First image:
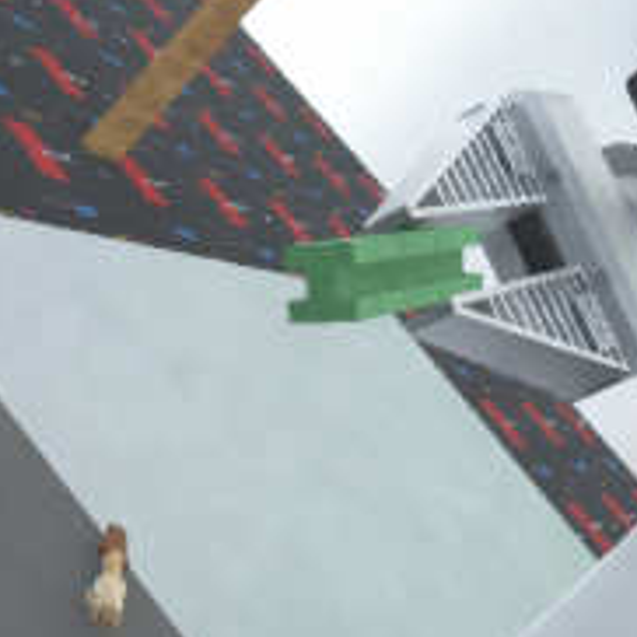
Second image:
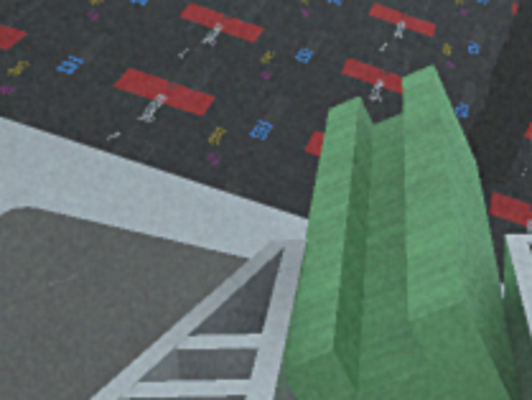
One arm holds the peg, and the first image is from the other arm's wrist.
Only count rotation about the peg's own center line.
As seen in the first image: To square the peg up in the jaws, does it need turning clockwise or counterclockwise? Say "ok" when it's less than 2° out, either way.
counterclockwise
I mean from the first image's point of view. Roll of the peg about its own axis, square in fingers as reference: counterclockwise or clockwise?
clockwise
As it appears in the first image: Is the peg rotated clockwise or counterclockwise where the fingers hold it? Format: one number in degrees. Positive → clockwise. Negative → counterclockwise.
23
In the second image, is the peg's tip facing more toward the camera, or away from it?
away
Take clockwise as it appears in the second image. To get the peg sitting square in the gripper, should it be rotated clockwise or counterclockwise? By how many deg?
clockwise, 23°
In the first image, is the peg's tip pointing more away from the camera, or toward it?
toward
